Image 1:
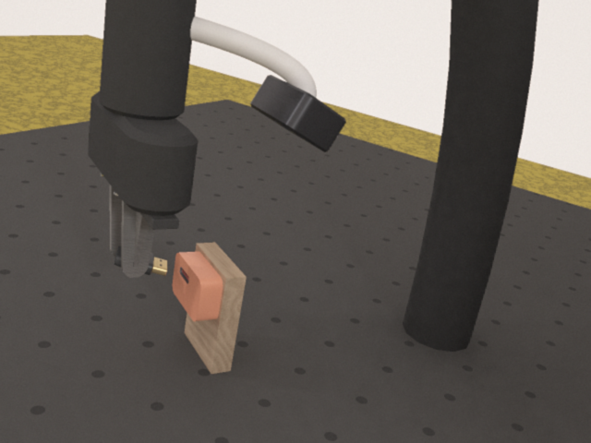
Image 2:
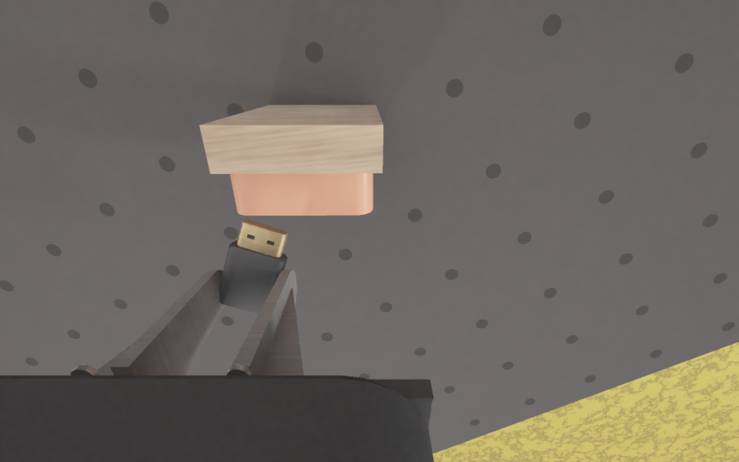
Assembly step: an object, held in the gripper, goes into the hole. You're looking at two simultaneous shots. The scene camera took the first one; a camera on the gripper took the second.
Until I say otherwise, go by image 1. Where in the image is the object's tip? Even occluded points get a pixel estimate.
(166, 268)

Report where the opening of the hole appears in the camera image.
(184, 275)

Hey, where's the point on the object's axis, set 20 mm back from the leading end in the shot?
(136, 260)

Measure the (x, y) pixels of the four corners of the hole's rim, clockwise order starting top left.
(180, 265), (189, 277), (188, 285), (179, 273)

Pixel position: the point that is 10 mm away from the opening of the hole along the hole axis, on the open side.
(169, 276)

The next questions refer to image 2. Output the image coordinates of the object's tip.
(265, 226)

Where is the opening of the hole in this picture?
(294, 204)

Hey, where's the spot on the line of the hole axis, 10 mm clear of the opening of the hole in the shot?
(297, 229)

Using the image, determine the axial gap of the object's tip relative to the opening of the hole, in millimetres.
8.7

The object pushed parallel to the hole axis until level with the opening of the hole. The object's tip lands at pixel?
(262, 205)

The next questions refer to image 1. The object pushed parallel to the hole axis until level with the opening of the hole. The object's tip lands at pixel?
(178, 267)

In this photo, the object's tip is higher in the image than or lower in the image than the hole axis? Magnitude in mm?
5.6 mm higher

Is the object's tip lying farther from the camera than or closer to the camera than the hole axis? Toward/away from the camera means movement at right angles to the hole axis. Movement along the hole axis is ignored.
Farther

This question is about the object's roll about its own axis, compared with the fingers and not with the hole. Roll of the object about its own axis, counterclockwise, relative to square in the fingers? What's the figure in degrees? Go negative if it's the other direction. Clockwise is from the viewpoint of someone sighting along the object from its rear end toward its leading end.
-2

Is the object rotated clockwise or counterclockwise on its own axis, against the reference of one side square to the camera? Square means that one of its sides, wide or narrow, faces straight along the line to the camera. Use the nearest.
Clockwise

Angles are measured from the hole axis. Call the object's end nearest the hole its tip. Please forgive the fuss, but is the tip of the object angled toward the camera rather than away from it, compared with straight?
Yes

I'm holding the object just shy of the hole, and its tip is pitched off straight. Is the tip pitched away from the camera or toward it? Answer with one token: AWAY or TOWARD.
TOWARD

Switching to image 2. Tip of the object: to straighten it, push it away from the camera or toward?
Toward

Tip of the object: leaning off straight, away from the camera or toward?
Away
